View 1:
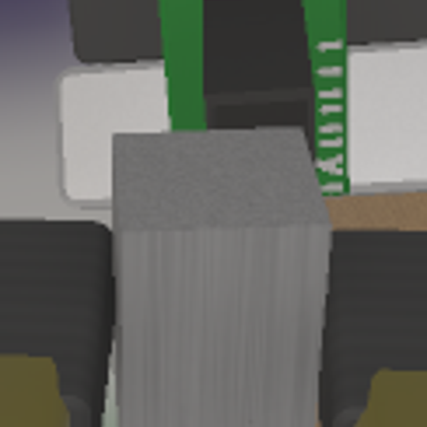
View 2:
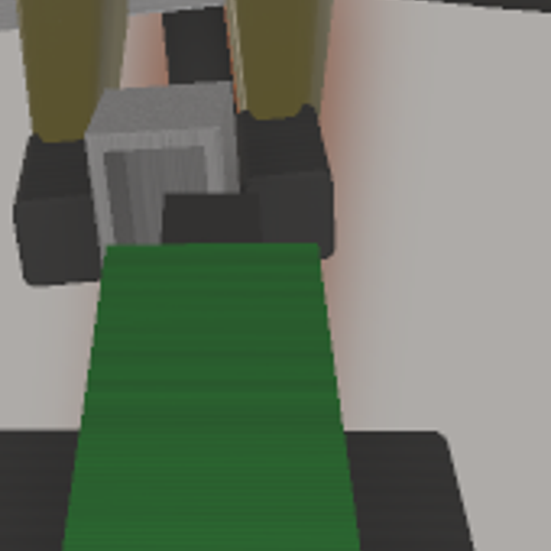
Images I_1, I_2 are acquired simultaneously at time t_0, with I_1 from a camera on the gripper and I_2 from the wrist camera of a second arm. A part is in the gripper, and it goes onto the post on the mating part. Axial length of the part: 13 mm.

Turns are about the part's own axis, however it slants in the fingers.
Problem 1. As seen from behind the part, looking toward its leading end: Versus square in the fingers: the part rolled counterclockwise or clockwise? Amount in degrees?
0°
